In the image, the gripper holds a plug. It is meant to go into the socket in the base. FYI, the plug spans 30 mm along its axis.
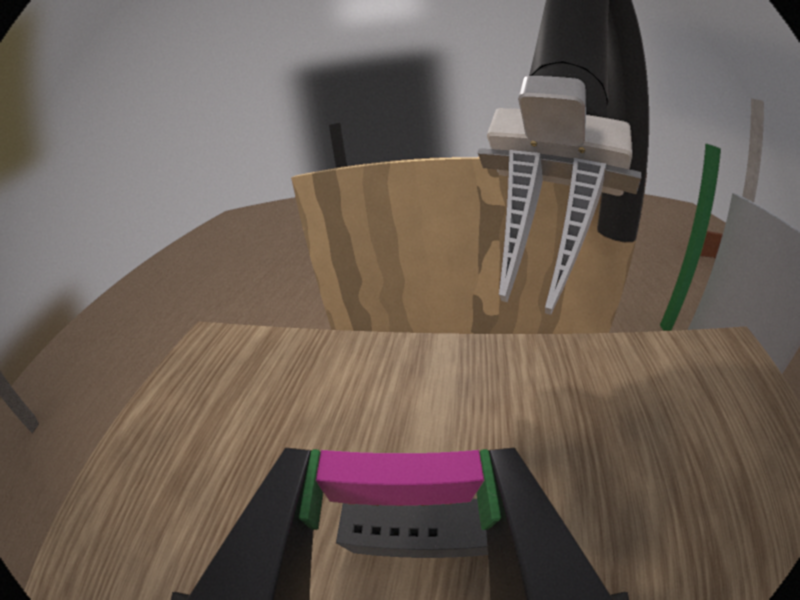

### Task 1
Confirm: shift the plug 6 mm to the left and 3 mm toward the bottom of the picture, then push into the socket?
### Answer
No. Tilt the plug's rear end 6.3° to the left, pivoting on its bottom. Turn it 3.8° clockwise, as seen from its rear end. Then make that move, and slide it straight in.
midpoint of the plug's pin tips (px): (400, 502)
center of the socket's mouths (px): (394, 531)
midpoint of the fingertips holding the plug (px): (400, 461)
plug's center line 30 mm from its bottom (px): (400, 468)
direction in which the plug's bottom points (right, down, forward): [0.00, 0.83, 0.55]

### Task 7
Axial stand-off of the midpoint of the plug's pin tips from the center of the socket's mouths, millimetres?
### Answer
Hard to tell when looking along the axis: about 26 to 41 mm. A side view would settle it.
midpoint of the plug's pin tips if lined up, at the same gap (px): (381, 511)
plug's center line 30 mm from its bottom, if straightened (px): (386, 468)
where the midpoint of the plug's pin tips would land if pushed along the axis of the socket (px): (408, 524)
